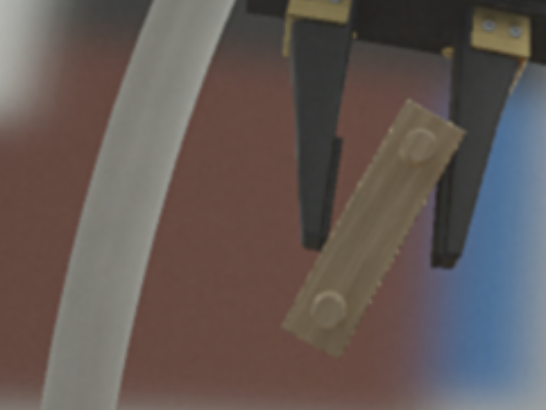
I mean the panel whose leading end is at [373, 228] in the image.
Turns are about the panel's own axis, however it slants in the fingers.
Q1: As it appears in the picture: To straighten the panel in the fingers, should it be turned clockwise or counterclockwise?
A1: counterclockwise
